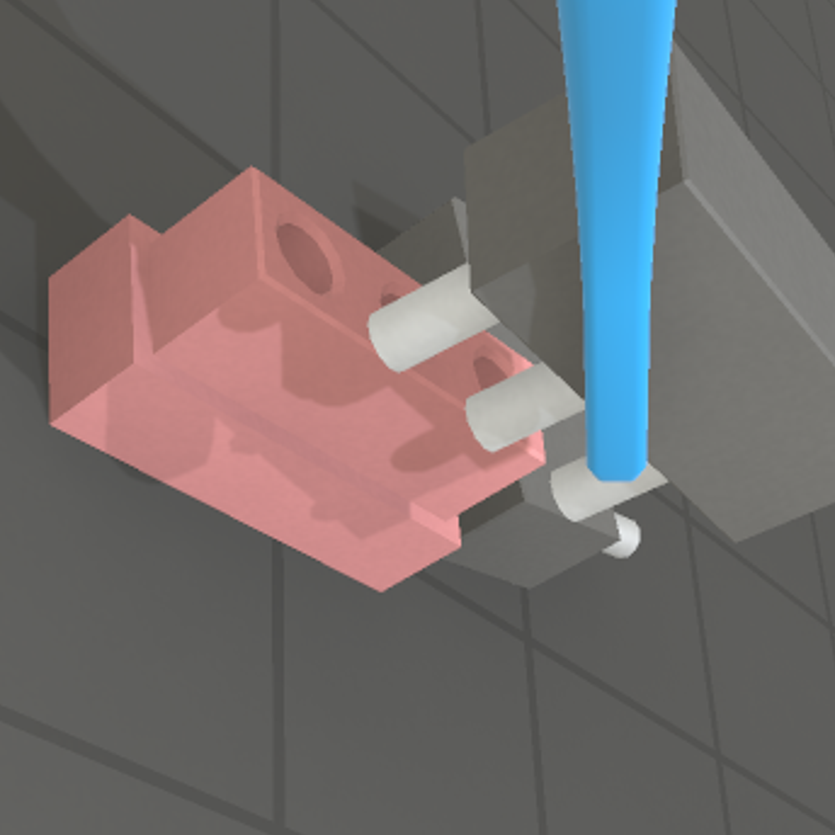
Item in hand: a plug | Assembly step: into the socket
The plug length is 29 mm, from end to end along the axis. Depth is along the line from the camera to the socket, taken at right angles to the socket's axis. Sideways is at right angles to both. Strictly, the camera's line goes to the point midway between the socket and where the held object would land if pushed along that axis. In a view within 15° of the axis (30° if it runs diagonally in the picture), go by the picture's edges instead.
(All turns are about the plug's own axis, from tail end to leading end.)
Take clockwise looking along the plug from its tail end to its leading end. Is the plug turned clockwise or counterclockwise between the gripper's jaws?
Counterclockwise
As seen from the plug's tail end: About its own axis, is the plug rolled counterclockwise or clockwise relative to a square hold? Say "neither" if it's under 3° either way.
Counterclockwise
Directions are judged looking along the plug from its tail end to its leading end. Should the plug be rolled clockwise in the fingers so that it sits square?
Yes
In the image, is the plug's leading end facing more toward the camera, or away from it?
Away
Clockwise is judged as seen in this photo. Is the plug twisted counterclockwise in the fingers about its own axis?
Yes
